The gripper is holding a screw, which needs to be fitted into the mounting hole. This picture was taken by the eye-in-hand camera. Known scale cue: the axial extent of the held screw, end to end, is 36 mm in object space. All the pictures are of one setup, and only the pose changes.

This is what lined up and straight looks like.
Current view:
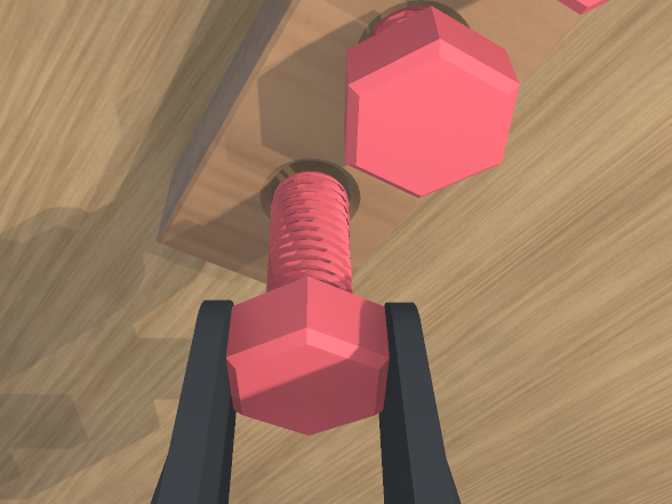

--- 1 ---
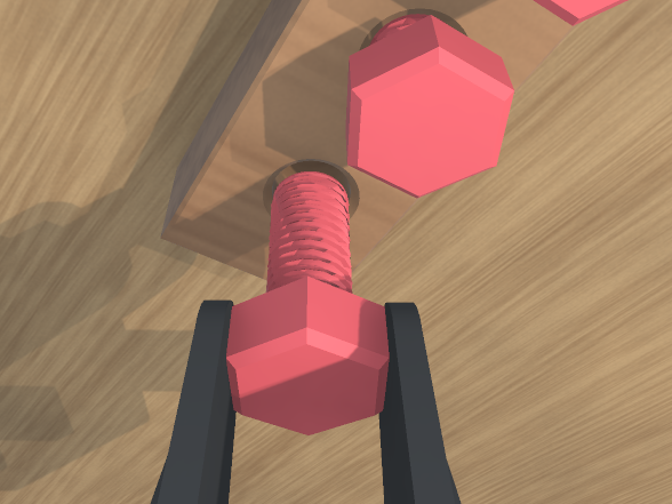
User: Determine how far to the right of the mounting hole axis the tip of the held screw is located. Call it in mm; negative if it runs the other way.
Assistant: 0

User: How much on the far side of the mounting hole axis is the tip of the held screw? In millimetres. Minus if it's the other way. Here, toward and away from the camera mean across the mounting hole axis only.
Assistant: -2
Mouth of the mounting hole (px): (311, 198)

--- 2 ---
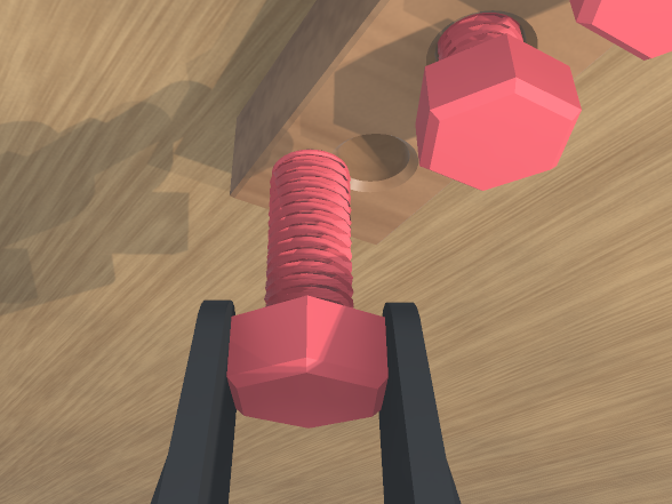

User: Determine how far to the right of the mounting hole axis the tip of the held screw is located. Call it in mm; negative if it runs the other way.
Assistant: -10

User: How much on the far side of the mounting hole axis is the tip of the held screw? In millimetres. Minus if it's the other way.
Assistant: -12
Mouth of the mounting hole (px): (372, 164)
